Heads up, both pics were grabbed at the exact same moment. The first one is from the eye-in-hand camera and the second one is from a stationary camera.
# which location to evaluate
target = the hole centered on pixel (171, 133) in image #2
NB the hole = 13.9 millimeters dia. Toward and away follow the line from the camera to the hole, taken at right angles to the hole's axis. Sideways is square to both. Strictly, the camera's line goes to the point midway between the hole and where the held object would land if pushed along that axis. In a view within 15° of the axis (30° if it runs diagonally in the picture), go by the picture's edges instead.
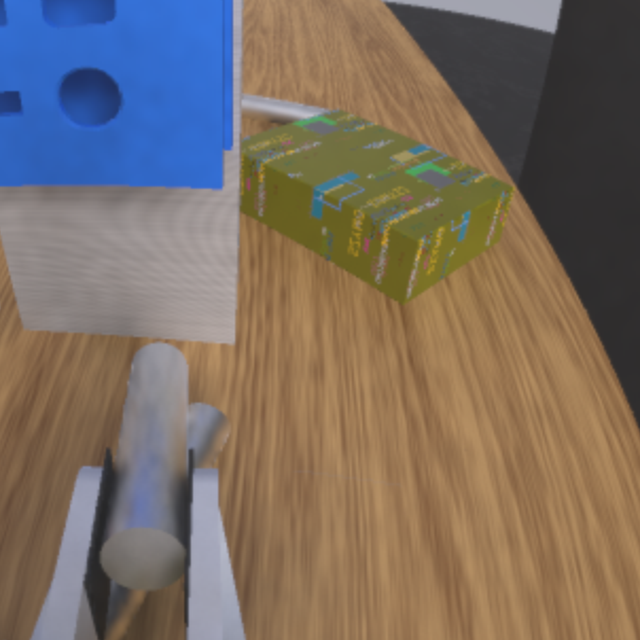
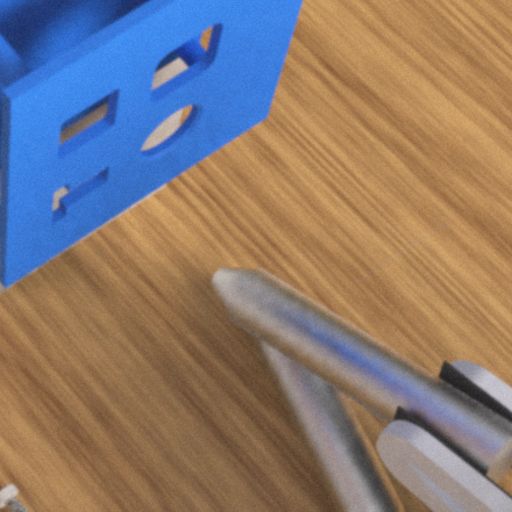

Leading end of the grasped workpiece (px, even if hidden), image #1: x=160, y=354
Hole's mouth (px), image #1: x=88, y=99
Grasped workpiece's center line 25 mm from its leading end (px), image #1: x=156, y=401
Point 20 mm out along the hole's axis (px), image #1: x=58, y=135
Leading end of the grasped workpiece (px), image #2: x=219, y=277
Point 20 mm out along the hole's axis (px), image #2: x=238, y=208
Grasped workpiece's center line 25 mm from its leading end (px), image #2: x=306, y=332
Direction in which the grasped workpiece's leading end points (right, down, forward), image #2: [-0.68, -0.46, 0.56]
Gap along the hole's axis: 10.4 mm
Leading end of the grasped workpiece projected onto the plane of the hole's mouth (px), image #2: x=190, y=244
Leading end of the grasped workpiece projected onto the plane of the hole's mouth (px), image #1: x=167, y=327

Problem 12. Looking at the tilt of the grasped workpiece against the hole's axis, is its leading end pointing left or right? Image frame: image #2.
Left

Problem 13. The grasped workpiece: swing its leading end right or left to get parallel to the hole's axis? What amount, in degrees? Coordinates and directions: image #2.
Right, 15 deg

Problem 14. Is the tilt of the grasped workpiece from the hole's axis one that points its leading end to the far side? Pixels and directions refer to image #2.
Yes

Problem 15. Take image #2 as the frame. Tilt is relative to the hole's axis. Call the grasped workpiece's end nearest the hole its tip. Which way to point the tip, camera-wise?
Toward the camera.

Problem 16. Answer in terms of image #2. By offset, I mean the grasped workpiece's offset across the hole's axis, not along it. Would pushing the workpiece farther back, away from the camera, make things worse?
Yes

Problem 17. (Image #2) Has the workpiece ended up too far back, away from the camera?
Yes

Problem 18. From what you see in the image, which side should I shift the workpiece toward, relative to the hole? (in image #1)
The left

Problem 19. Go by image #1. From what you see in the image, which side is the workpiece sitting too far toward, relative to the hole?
The right

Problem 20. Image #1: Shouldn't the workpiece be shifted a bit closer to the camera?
Yes

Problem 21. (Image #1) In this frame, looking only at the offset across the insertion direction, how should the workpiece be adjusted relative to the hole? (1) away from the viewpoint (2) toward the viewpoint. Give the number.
2
